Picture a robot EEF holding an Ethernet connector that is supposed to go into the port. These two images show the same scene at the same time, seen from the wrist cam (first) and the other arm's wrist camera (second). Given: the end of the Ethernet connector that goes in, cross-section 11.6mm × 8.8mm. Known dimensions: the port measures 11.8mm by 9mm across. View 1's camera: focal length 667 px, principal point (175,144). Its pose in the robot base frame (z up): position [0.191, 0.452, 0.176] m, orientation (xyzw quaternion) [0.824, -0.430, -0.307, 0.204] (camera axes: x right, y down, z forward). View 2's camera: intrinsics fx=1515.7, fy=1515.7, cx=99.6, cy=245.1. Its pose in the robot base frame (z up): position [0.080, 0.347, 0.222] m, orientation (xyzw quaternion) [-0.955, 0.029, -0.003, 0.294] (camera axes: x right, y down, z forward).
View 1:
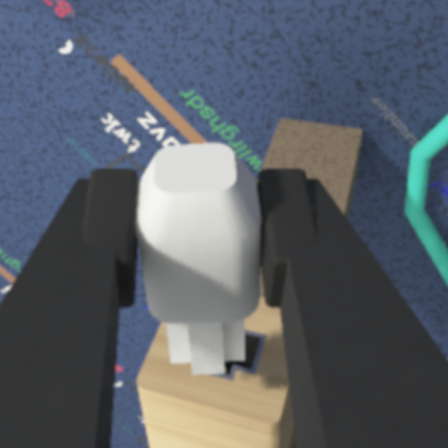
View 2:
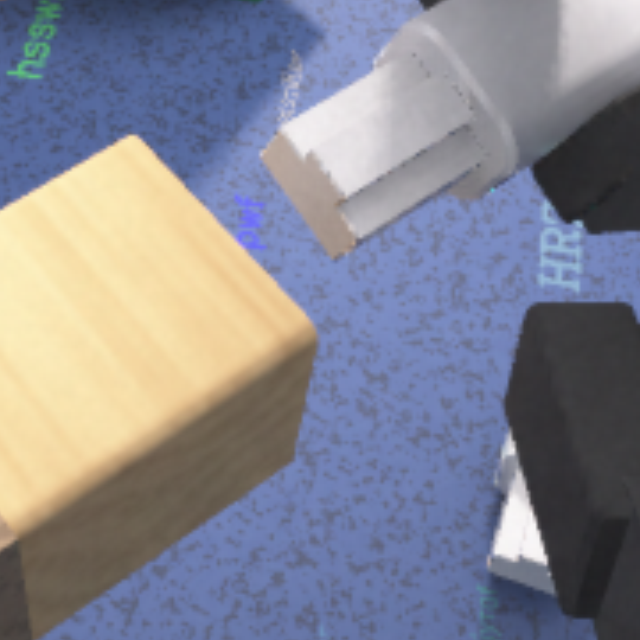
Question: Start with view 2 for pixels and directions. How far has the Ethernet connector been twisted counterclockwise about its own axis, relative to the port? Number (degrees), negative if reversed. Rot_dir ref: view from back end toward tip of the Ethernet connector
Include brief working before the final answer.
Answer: Across its tip, its midline runs from (268,142) to (345,251)
Matched to the port, that would run from (264,153) to (351,241)
So it's rolled about 19° counterclockwise
Final answer: +19
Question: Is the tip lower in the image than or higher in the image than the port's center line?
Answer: higher
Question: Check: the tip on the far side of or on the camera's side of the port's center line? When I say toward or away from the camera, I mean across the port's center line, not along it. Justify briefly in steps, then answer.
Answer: View 2: tip at (306,196), port at (212,303)
View 1: tip at (207,344), port at (224,345)
Let g be the gap along the axis, d the offset away from view 2's camera, and s the offset downward in view 2
s ≈ -3.5 mm
In view 2 it looks 11.8 mm out along the axis: 0.93 g - 0.36 d - 0.01 s = 11.8
In view 1 it looks 0.2 mm out along the axis: 0.58 g + 0.81 d + 0.09 s = 0.2
Solving: g = 10.1 mm, d = -6.6 mm
Final answer: camera's side
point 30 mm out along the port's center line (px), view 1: (217,225)
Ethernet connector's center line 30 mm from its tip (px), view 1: (197,210)
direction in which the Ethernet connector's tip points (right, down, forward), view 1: [0.07, 0.79, 0.62]
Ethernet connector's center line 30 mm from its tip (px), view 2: (557,41)
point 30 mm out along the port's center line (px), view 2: (462,143)
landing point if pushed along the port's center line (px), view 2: (214,254)
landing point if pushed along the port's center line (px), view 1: (210,380)
